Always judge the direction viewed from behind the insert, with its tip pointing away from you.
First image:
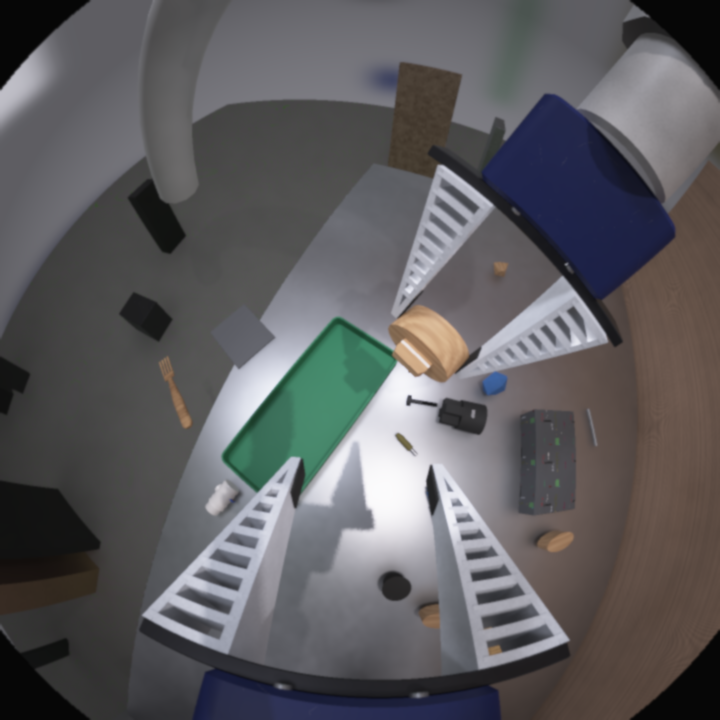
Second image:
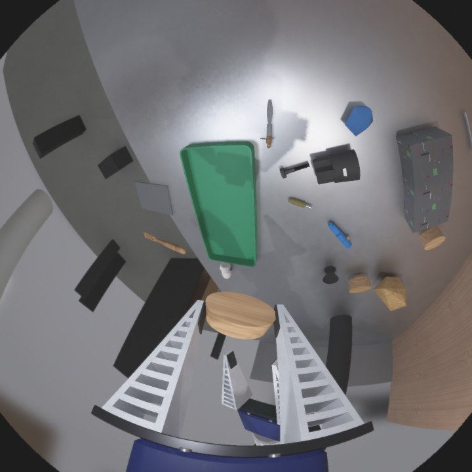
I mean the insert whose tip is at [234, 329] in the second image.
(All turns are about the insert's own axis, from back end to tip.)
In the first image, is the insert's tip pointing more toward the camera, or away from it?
toward
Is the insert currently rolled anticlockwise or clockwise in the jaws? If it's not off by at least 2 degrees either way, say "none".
clockwise
